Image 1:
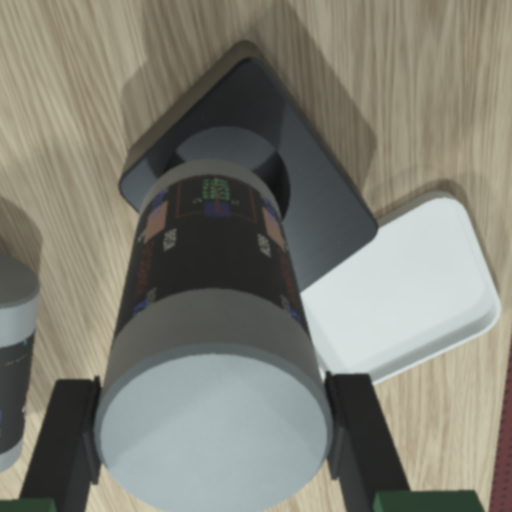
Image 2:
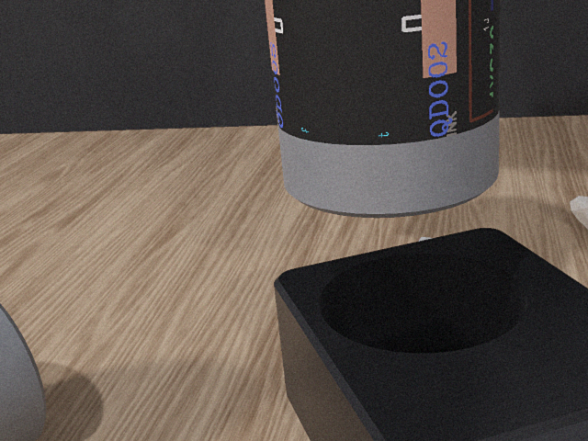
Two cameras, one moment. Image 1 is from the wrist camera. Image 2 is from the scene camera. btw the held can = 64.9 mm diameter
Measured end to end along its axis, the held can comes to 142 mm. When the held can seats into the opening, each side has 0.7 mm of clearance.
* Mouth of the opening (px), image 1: [225, 196]
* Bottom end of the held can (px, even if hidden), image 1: [209, 231]
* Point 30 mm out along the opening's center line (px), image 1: [227, 219]
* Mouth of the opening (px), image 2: [420, 297]
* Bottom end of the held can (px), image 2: [389, 179]
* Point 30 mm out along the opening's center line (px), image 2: [417, 211]
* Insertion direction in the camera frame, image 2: [0.09, 0.92, 0.38]
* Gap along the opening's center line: 40.5 mm
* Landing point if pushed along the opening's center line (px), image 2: [395, 295]
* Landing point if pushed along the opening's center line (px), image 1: [209, 198]

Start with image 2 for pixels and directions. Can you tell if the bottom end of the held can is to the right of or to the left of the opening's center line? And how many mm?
8.3 mm left

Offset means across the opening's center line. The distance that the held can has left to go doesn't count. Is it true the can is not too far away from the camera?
No

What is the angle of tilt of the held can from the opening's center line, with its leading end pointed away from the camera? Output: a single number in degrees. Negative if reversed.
0

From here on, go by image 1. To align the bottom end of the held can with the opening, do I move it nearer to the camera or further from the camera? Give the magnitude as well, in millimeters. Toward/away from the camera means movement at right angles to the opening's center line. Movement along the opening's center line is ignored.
0.6 mm nearer
